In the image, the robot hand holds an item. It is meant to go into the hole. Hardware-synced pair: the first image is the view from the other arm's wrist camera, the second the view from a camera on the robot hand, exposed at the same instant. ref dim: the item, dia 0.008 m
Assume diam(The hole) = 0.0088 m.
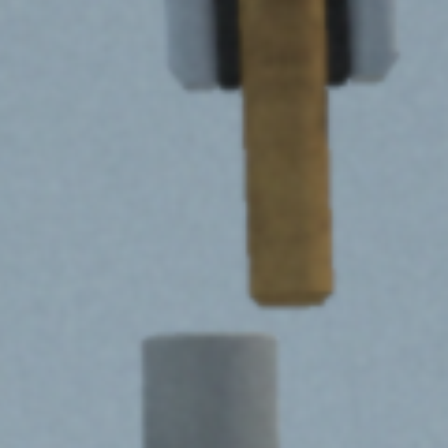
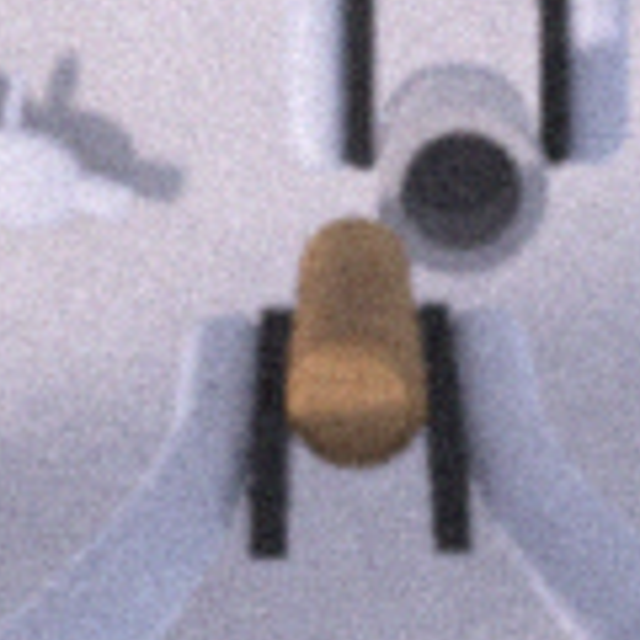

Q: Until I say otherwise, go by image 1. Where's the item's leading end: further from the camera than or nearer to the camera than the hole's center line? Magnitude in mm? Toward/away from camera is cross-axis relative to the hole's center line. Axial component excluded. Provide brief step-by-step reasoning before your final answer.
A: Tip at (291, 306), hole at (209, 336)
Gap along the axis ≈ 3.1 mm
Pushed straight in, it lands at (292, 339)
Its miss has a component of 4.0 px further from the camera
Scale that way ≈ 0.79 px/mm
Offset = 4.0 / 0.79 = 5.1 mm
Final answer: further, 5.1 mm
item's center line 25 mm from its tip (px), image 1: (282, 34)
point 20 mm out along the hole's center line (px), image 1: (206, 114)
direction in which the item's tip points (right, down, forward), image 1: [0.04, 1.00, 0.09]
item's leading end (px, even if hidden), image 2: (354, 268)
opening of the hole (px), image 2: (461, 191)
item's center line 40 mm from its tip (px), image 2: (356, 397)
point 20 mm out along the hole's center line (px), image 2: (467, 247)
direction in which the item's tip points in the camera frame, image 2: [0.03, -0.29, 0.96]
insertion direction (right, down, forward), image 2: [0.05, -0.32, 0.95]
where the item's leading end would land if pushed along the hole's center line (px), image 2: (354, 259)

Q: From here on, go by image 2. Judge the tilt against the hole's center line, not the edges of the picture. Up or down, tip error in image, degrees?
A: Down 2°

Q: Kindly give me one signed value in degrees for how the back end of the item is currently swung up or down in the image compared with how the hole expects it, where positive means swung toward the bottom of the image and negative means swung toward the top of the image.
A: -2°

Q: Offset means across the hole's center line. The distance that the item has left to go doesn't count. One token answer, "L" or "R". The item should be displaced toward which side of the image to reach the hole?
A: R

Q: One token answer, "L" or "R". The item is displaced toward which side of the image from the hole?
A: L
